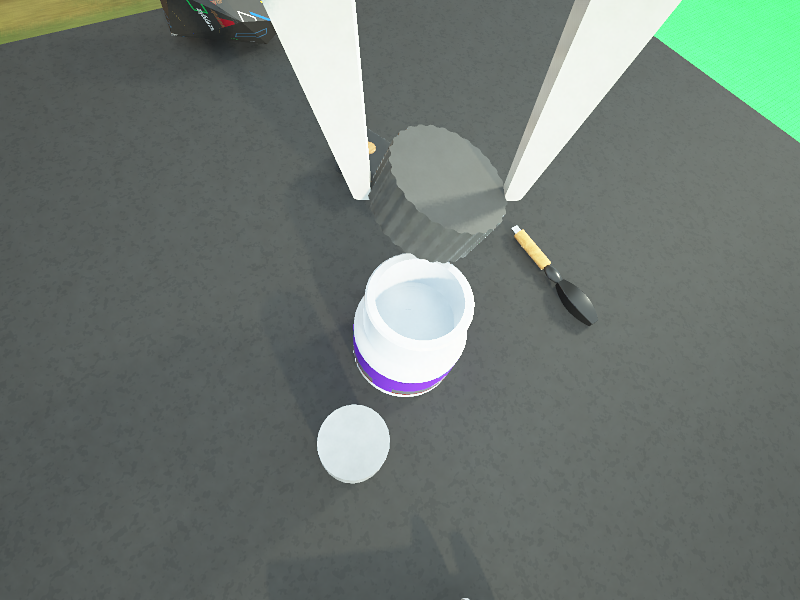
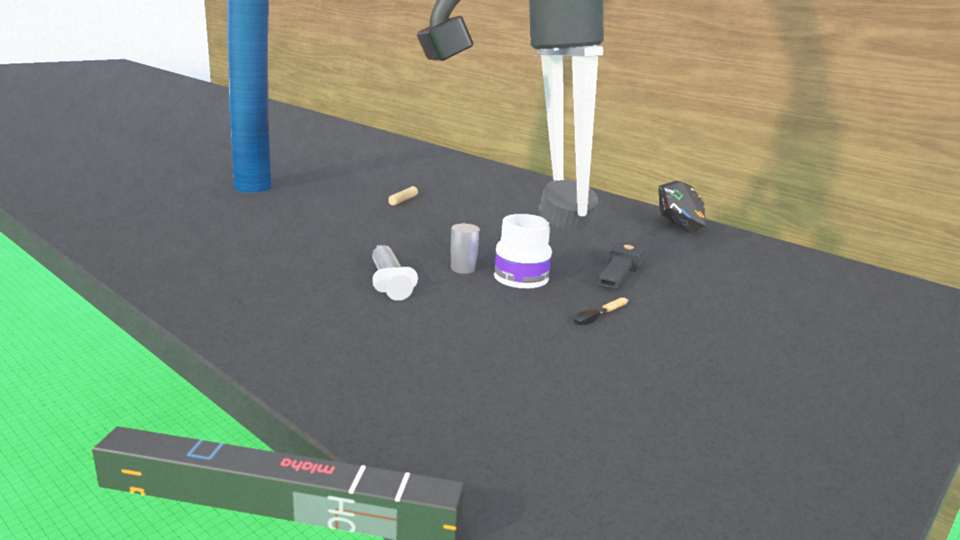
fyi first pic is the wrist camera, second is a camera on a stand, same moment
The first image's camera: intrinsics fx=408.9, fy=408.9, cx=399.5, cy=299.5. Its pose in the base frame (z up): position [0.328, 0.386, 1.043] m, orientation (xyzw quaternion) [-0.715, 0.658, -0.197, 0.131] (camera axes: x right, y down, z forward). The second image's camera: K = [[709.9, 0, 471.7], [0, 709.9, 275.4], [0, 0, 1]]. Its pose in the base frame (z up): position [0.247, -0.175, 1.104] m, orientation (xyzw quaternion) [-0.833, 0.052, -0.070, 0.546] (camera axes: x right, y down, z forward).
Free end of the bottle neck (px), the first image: (420, 297)
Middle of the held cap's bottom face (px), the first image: (425, 210)
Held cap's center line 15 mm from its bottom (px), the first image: (445, 184)
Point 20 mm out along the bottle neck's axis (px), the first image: (430, 268)
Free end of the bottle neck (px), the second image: (526, 221)
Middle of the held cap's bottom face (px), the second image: (566, 213)
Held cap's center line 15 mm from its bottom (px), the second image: (569, 198)
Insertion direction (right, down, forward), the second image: [-0.06, 0.92, 0.39]
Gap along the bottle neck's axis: 7.1 mm
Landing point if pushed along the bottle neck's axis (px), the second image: (565, 221)
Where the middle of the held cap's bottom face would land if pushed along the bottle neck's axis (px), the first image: (422, 221)

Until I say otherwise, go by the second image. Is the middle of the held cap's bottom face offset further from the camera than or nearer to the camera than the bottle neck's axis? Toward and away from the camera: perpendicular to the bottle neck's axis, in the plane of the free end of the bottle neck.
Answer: Further

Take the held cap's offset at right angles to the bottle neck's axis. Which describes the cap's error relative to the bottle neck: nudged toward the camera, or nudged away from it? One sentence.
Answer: It's nudged away from the camera.

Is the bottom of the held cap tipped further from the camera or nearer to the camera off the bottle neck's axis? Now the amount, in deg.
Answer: Further, 17°

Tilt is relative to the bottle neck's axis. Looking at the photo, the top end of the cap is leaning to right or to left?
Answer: right

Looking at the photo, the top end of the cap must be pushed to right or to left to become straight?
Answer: left
